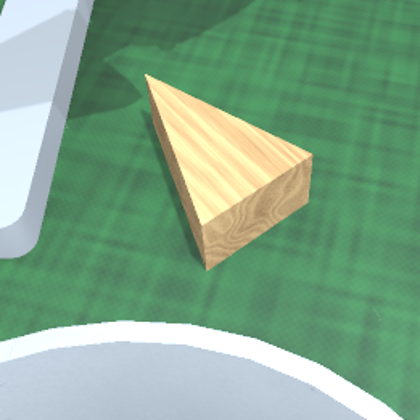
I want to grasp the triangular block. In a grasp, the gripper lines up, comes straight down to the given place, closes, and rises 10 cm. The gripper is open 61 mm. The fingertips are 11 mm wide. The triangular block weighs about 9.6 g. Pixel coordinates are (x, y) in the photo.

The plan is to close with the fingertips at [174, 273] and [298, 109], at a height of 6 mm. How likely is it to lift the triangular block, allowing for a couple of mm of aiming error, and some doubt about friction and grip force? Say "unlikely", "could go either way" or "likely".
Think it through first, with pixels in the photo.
Way in: clear.
The fingers overlap it by 13 mm from their tips.
Width at the pads: 31 mm
Once gripped, the pads press on it head-on.
Weight: about 9.6 g
Center of mass: [219, 171], 8 mm horizontally from the middle of where it's gripped
The pads can hold that.
Answer: likely
